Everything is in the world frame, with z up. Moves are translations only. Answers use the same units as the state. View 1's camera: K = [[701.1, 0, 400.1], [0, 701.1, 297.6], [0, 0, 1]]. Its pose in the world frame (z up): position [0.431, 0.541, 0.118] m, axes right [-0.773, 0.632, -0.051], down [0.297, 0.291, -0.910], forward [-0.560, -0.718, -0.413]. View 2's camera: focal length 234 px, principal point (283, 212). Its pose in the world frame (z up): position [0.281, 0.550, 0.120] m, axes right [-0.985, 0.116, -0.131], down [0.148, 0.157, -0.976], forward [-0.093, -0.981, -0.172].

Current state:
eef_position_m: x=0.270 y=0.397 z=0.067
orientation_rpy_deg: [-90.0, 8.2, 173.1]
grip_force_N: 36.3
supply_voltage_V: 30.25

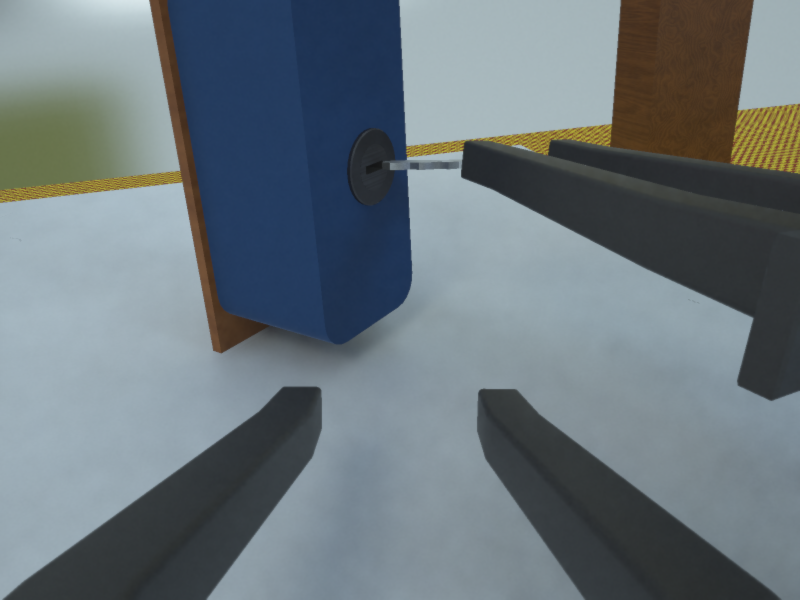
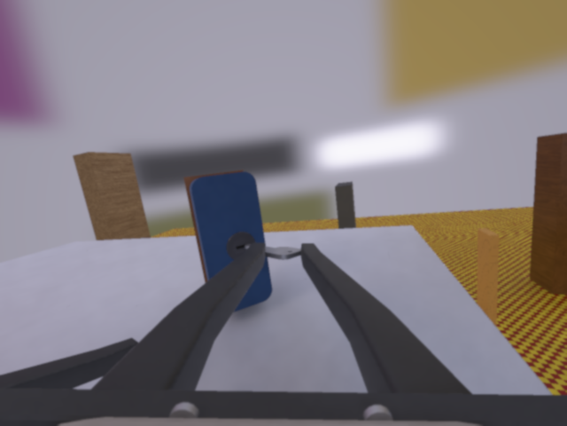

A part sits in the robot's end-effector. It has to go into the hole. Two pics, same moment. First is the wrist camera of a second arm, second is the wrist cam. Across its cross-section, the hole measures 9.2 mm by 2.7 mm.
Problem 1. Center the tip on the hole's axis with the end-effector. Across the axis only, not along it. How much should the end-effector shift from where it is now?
x=0.003 y=0.001 z=0.000

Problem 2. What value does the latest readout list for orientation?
[-90.0, 8.2, 173.1]
